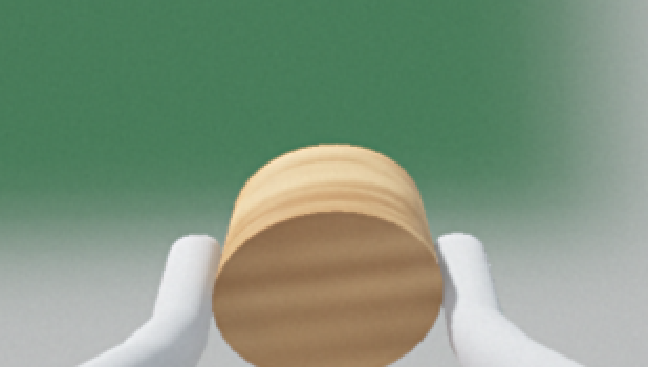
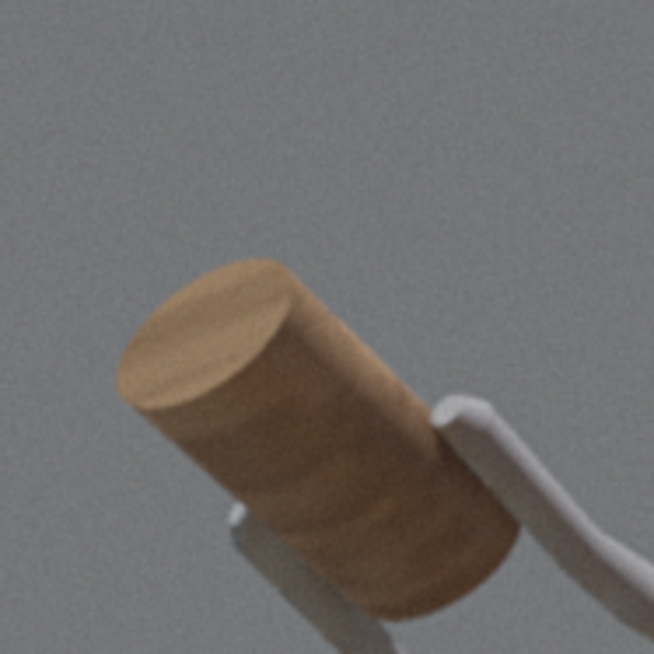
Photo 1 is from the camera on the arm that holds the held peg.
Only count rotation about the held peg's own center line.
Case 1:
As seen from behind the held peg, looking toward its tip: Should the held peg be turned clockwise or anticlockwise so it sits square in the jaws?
Clockwise
